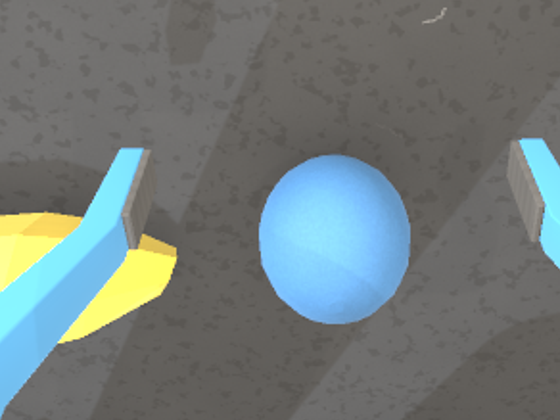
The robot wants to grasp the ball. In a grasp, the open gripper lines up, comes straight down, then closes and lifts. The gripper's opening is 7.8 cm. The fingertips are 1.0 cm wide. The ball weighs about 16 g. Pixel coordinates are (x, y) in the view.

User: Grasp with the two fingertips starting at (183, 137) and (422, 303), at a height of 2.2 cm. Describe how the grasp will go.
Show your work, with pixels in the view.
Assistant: Way in: clear.
The fingers overlap it by 1.5 cm from their tips.
Width at the pads: 3.6 cm
Once gripped, the pads press on it about 10° from head-on.
Weight: about 16 g
Center of mass: (334, 234), 0.1 cm horizontally from the middle of where it's gripped
The pads can hold that.
Answer: It's held firmly, and lifts cleanly.
